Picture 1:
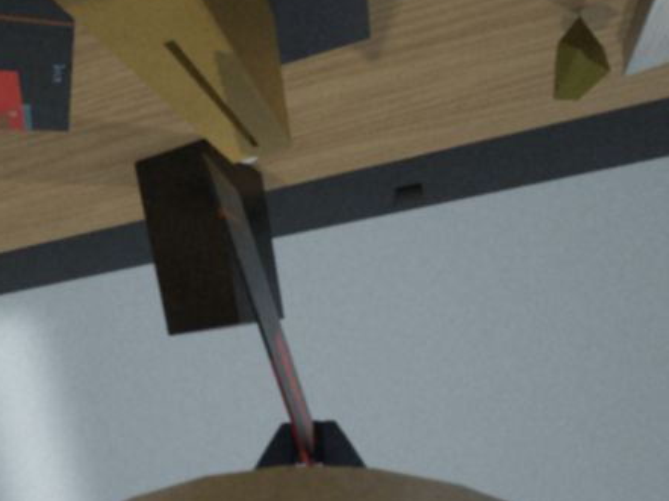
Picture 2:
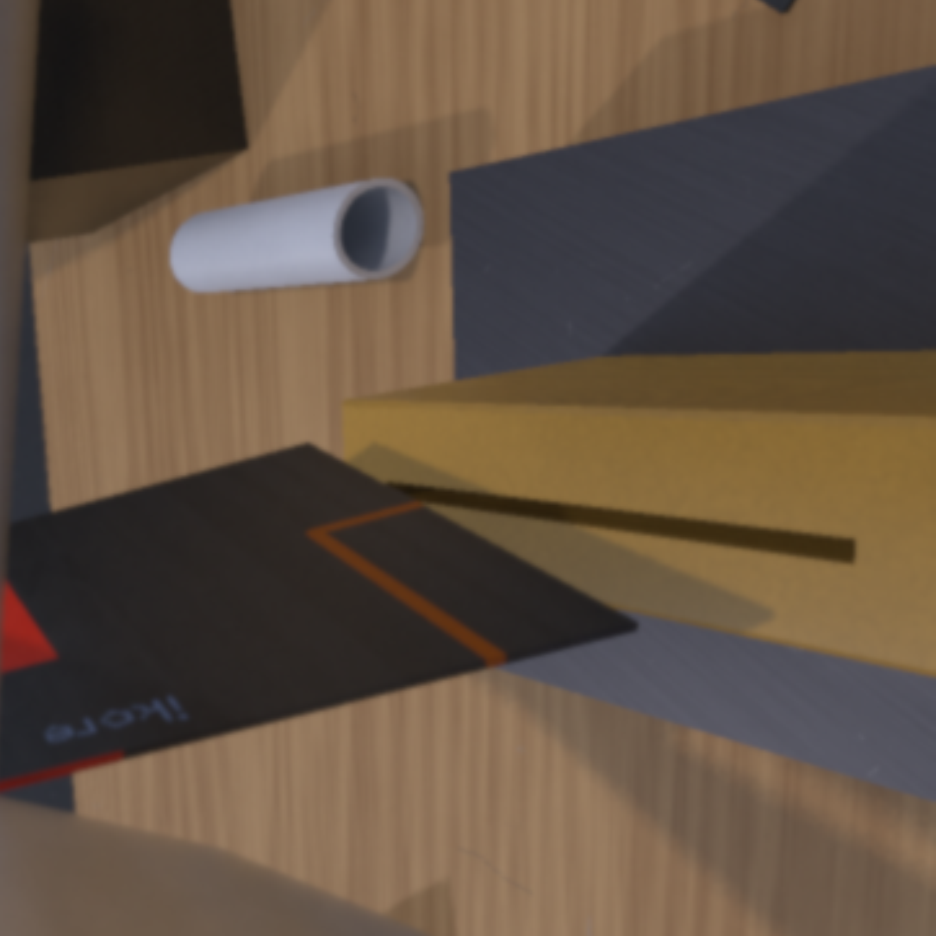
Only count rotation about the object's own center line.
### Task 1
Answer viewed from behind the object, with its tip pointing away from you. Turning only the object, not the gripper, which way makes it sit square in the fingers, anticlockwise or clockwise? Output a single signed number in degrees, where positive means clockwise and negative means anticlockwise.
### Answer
-2
